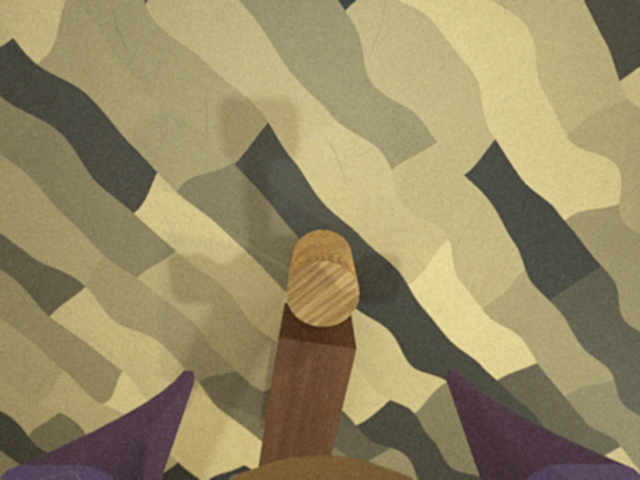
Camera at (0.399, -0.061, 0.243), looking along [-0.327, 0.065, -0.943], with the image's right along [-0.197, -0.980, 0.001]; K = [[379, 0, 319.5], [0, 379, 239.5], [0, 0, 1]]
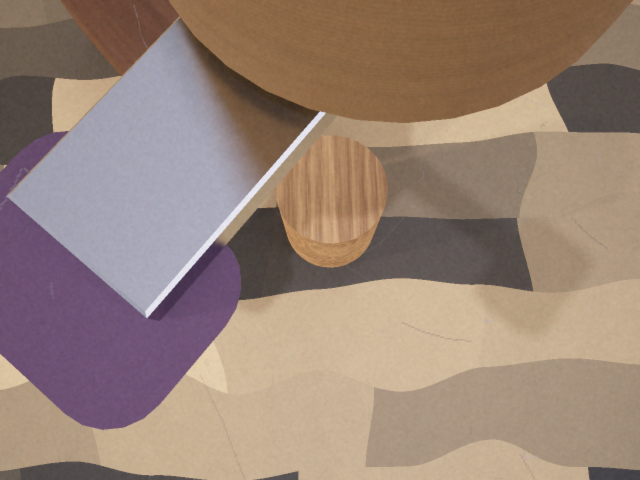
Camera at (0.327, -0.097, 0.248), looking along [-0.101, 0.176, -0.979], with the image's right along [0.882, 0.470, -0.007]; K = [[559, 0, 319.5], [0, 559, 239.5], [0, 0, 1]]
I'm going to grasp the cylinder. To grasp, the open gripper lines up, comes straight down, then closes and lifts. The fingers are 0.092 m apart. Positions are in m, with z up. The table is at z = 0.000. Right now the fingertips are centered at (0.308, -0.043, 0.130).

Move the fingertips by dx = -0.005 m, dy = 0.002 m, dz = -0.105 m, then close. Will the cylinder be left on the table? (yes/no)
no

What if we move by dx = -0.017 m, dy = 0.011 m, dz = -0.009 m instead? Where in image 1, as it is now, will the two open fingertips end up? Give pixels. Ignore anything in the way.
(186, 400) and (415, 399)

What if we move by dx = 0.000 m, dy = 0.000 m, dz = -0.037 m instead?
(219, 321) and (420, 320)
